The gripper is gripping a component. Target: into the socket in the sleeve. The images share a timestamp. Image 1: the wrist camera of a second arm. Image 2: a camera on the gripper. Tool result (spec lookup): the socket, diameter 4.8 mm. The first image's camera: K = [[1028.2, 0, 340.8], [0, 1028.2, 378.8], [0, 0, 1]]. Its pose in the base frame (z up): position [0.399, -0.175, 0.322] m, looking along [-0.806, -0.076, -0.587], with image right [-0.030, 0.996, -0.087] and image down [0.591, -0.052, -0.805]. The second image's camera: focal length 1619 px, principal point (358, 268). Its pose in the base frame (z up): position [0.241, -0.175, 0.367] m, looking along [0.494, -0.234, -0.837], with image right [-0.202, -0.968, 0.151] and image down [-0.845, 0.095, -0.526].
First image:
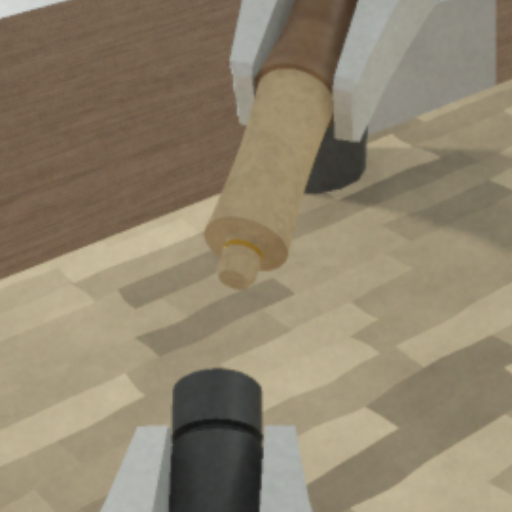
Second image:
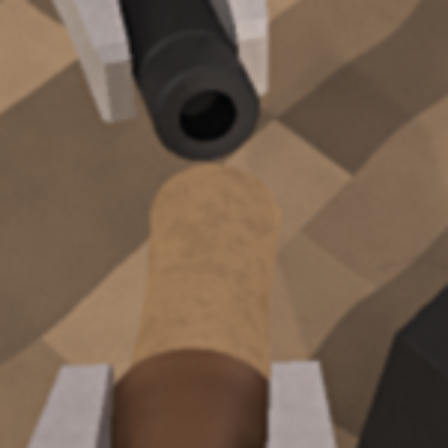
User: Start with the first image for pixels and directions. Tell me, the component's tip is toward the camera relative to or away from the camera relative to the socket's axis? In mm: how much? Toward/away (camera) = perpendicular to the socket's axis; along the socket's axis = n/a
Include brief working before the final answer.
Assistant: The first image: tip at (234, 280), socket at (217, 388)
The second image: tip at (219, 184), socket at (208, 116)
Let g be the gap along the axis, d the offset away from the first image's camera, and s the offset to the right in the first image
s ≈ 1.6 mm
In the first image it looks 11.3 mm out along the axis: 0.87 g - 0.49 d = 11.3
In the second image it looks 4.9 mm out along the axis: 0.52 g + 0.84 d - 0.16 s = 4.9
Solving: g = 12.2 mm, d = -1.4 mm
Final answer: toward, 1.4 mm
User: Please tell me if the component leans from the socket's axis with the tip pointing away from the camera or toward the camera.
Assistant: away
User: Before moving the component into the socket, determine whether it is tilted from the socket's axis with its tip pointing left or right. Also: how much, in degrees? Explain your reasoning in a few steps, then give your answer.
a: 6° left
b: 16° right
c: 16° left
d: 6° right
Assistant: Tip at (234, 280)
30 mm back along its center line: (303, 76)
If it were straight, that would be at (233, 73)
The difference has a component of 69.4 px right
At about 8.46 px/mm, that's 69.4 / 8.46 = 8.2 mm
Its back end leans asin(8.2 / 30) = 16° that way, so its tip points left
Final answer: c
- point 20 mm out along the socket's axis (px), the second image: (269, 251)
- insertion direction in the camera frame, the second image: [-0.29, -0.55, 0.78]
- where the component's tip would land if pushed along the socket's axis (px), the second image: (185, 106)
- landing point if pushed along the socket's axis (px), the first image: (234, 381)
